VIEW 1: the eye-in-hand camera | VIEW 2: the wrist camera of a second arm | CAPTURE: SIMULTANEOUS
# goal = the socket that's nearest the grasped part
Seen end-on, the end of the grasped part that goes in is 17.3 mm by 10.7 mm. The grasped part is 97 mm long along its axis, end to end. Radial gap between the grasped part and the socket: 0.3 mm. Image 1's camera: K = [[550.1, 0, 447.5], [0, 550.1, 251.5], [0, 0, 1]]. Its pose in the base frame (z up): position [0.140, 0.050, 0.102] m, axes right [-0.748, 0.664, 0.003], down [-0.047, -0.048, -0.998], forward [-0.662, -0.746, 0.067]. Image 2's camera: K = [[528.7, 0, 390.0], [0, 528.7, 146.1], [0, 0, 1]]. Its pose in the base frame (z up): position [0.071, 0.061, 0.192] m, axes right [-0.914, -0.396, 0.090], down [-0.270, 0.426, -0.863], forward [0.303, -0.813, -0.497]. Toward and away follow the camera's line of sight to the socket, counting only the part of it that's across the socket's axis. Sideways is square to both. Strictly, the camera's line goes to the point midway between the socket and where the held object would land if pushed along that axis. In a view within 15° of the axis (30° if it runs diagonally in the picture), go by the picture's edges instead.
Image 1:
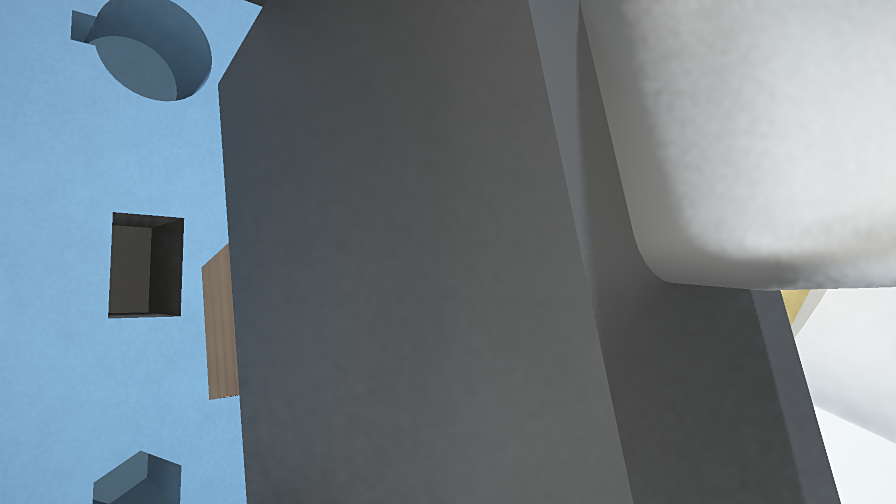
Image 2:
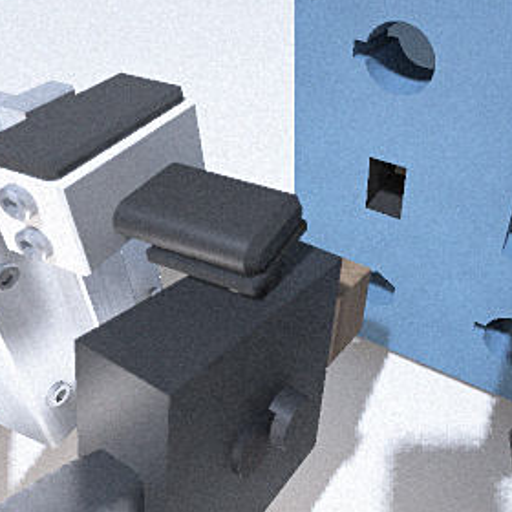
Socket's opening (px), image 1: (147, 265)
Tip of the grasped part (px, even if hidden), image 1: (244, 329)
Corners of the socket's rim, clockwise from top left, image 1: (112, 211), (184, 217), (180, 316), (107, 318)
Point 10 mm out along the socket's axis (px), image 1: (163, 264)
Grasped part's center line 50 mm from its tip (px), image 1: (481, 217)
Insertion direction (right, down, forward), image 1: [-0.66, 0.05, 0.75]
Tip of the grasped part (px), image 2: (348, 290)
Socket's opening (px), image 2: (385, 188)
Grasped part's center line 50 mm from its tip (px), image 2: (195, 432)
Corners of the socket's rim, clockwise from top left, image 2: (369, 156), (407, 168), (400, 219), (365, 207)
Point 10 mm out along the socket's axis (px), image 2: (370, 206)
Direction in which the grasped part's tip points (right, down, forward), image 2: [0.43, -0.22, 0.88]
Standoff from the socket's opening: 32 mm
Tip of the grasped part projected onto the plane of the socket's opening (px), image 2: (398, 220)
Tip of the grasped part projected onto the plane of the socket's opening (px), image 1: (176, 319)
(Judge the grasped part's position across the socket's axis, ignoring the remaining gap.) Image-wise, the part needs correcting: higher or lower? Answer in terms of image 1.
Higher
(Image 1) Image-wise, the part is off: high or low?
Low
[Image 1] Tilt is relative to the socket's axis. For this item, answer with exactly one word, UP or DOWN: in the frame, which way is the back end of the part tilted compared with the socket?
UP
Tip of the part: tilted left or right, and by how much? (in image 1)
Right by 3.6°
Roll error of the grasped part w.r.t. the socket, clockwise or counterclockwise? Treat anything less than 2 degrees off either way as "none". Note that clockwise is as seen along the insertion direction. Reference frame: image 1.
none
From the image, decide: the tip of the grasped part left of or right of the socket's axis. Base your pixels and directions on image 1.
Right
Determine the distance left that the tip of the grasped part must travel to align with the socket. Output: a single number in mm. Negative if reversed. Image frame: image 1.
5
